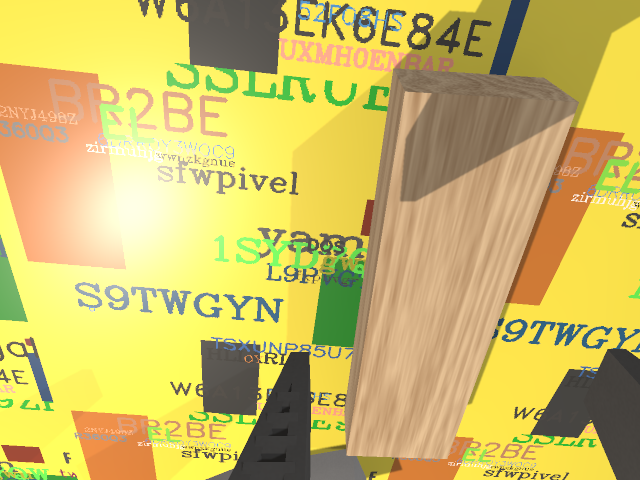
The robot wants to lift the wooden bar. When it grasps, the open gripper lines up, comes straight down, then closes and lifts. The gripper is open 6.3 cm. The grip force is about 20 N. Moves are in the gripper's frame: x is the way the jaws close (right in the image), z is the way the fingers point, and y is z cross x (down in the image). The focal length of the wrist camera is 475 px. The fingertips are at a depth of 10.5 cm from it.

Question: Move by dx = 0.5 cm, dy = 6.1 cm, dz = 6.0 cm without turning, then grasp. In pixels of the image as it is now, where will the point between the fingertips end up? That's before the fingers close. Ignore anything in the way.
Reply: (408, 359)

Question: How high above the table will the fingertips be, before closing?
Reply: 0.7 cm

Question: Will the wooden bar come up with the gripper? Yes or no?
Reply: Yes

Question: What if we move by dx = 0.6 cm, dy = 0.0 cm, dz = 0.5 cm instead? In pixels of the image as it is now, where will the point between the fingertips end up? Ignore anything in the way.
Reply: (473, 358)

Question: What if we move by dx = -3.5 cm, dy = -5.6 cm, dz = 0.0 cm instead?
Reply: (278, 137)

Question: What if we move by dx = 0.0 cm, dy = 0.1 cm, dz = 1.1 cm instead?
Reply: (441, 343)

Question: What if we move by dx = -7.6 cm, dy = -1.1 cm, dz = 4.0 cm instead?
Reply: (153, 240)
